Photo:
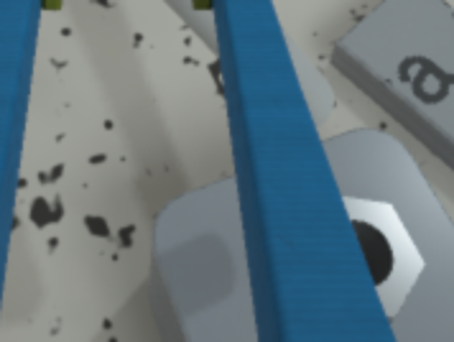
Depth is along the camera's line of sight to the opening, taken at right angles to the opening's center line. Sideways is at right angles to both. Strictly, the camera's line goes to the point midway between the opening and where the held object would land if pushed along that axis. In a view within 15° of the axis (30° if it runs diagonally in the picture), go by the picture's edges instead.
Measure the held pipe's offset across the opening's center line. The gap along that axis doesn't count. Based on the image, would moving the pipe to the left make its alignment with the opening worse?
Yes
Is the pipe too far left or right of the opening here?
left
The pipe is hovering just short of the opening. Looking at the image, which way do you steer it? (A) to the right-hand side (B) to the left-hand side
A
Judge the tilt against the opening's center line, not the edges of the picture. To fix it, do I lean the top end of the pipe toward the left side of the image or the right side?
Right side
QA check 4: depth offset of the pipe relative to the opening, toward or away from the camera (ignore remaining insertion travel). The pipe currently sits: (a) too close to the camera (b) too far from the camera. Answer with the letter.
b
